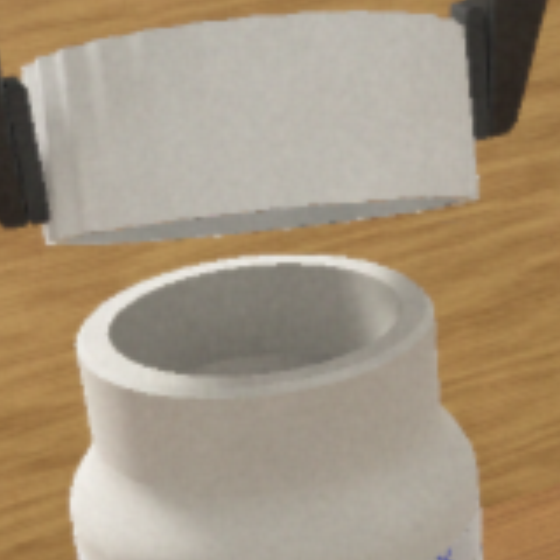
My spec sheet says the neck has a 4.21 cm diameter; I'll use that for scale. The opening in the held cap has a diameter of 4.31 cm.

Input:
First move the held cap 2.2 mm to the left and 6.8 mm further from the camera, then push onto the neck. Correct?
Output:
No. Tilt the held cap's back end 21 degrees nearer to the camera, pivoting on its bottom. Then make that move, and push it straight on.
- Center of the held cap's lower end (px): (263, 221)
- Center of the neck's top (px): (254, 315)
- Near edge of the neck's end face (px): (261, 385)
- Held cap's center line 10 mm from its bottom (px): (252, 127)
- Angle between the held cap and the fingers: 21 degrees
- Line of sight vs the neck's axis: 69 degrees
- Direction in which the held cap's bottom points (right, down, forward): [0.10, 0.97, 0.20]
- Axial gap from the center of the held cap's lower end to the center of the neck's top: 13.4 mm
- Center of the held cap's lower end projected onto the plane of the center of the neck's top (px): (276, 336)
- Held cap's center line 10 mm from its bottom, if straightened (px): (253, 130)
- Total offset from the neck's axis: 7.2 mm
